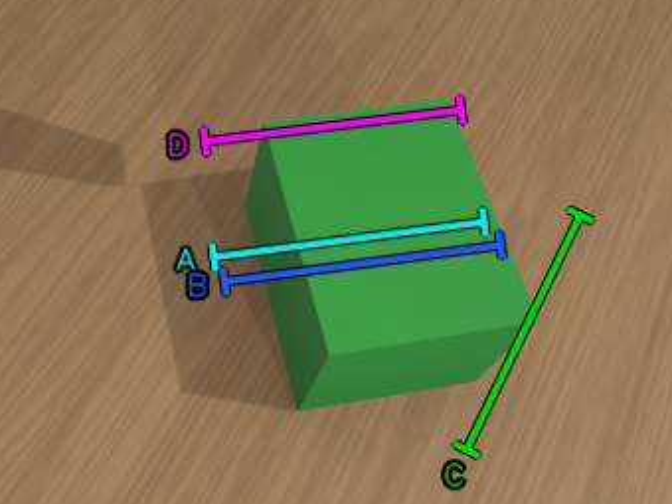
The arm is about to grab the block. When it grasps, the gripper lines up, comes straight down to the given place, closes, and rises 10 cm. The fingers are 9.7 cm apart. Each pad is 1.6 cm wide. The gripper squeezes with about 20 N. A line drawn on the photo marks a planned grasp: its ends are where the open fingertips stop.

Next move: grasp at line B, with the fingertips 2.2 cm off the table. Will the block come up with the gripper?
Yes.
